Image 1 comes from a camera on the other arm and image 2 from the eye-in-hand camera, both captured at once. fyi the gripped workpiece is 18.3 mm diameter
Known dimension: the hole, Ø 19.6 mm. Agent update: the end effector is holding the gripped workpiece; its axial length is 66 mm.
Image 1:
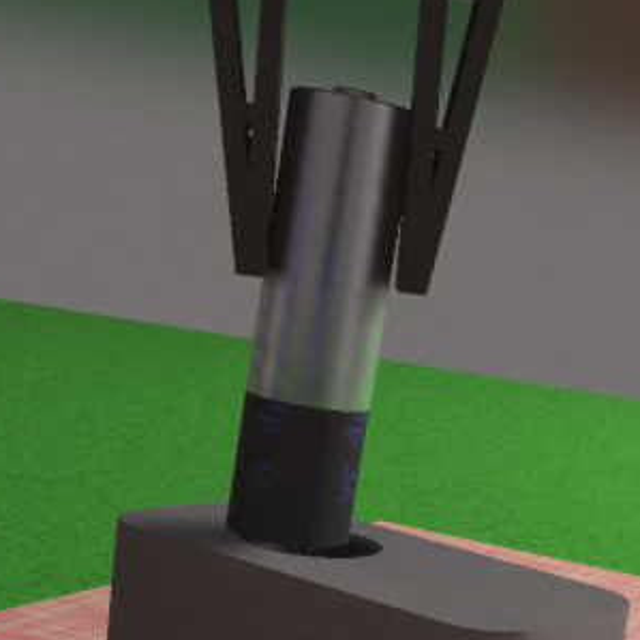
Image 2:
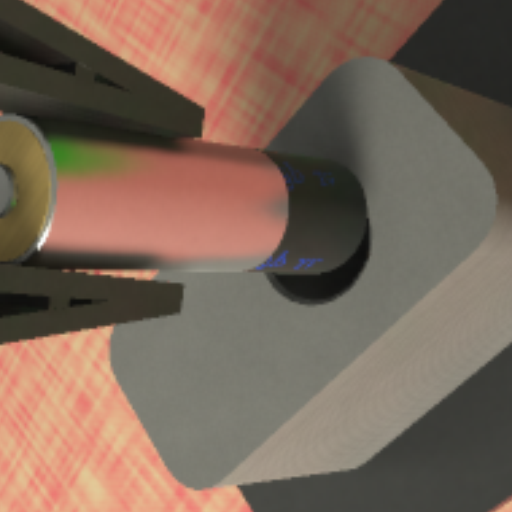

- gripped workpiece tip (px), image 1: (287, 534)
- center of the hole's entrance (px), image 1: (311, 541)
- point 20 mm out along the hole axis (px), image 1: (325, 410)
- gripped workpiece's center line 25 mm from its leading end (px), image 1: (312, 371)
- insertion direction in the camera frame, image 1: [-0.14, 0.98, 0.16]
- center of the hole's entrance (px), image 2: (313, 239)
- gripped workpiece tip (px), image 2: (317, 216)
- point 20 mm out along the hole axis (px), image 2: (236, 229)
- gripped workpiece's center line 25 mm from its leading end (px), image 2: (218, 208)
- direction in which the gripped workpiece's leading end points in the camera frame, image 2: [0.74, -0.03, 0.67]
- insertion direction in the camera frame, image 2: [0.74, 0.02, 0.67]
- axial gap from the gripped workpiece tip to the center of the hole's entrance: 0.5 mm
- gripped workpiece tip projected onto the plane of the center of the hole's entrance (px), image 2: (319, 216)
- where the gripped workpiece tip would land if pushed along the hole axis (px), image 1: (286, 537)
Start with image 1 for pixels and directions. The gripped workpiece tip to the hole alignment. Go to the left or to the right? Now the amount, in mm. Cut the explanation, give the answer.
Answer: right, 3.7 mm
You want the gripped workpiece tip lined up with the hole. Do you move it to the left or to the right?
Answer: right
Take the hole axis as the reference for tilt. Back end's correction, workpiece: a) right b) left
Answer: b
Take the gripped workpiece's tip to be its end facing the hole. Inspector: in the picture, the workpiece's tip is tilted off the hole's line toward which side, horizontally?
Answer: Left
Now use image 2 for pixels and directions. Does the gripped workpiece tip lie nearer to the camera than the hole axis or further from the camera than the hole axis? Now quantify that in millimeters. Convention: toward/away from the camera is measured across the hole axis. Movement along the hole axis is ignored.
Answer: nearer, 0.4 mm
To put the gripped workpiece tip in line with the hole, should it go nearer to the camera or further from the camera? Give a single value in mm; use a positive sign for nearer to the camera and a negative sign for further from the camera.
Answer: -0.4
